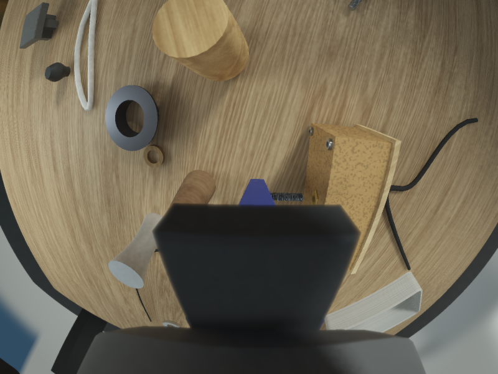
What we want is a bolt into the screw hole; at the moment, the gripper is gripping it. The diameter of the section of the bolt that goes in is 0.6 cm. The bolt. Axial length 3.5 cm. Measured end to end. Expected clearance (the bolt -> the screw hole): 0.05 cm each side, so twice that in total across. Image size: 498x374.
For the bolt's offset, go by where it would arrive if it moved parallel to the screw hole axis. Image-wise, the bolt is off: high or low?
High

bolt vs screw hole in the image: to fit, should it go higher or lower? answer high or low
low

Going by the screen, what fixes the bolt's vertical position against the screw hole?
Bring it lower
